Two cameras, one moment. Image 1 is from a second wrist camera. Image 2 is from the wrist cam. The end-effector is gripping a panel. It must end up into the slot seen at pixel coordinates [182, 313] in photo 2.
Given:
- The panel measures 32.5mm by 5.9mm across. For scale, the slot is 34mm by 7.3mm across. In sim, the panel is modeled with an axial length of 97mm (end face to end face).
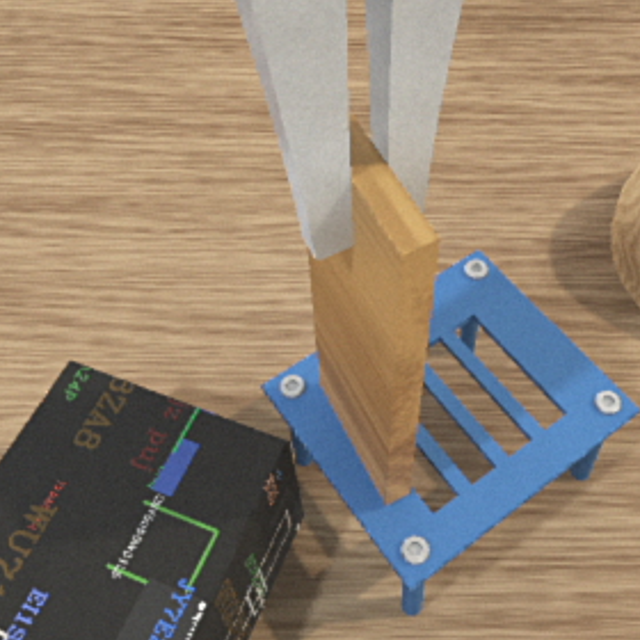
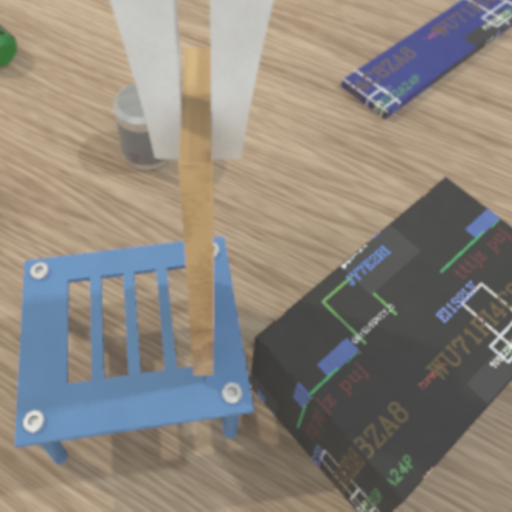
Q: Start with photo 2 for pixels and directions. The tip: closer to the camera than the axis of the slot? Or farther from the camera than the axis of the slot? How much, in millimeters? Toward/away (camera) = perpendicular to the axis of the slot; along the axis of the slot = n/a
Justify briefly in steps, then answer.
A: Photo 2: tip at (204, 323), slot at (182, 313)
Photo 1: tip at (362, 436), slot at (399, 445)
Let g be the gap along the axis, d the offset away from photo 2's camera, and s the offset to the right in photo 2
s ≈ 6.5 mm
In photo 2 it looks -3.7 mm out along the axis: 0.41 g + 0.91 d - 0.03 s = -3.7
In photo 1 it looks 1.8 mm out along the axis: 0.42 g - 0.74 d - 0.52 s = 1.8
Solving: g = 3.1 mm, d = -5.2 mm
Answer: 5.2 mm closer
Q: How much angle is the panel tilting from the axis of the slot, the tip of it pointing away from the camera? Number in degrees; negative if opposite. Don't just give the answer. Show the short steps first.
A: Tip at (204, 323)
50 mm back along its center line: (201, 233)
If it were straight, that would be at (201, 241)
The difference has a component of 8.6 px farther from the camera
At about 3.48 px/mm, that's 8.6 / 3.48 = 2.5 mm
Its upper end leans asin(2.5 / 50) = 3° that way, so its tip points closer to the camera
Answer: -3
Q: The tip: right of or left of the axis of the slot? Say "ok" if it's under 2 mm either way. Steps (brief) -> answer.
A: Tip at (204, 323), slot at (182, 313)
Gap along the axis ≈ 3.0 mm
Pushed straight in, it lands at (204, 327)
Its miss has a component of 20.5 px right
Scale that way ≈ 3.17 px/mm
Offset = 20.5 / 3.17 = 6.5 mm
Answer: Right
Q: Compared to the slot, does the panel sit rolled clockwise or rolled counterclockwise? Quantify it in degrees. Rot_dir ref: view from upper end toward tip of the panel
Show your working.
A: Across its tip, its midline runs from (194, 323) to (213, 323)
Matched to the slot, that would run from (194, 325) to (213, 322)
So it's rolled about 8° clockwise
Answer: 8° clockwise
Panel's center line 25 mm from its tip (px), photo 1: (362, 388)
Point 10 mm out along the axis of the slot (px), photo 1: (399, 426)
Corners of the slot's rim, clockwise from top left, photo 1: (343, 400), (368, 383), (459, 494), (433, 514)
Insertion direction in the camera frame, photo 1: [0.00, 0.63, 0.78]
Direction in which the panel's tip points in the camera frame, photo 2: [0.00, 0.67, 0.74]
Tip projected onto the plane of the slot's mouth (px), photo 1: (363, 442)
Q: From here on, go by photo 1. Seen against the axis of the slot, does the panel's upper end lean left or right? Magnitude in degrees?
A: 1° right
